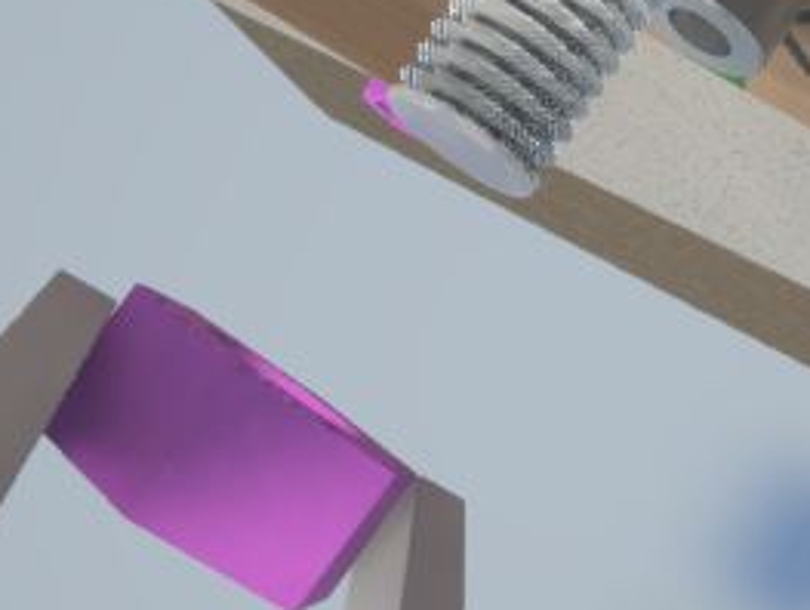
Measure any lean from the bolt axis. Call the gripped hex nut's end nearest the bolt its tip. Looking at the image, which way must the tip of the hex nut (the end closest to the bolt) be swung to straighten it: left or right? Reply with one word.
left
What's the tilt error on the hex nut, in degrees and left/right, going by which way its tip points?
2° right
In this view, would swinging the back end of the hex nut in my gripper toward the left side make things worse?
Yes
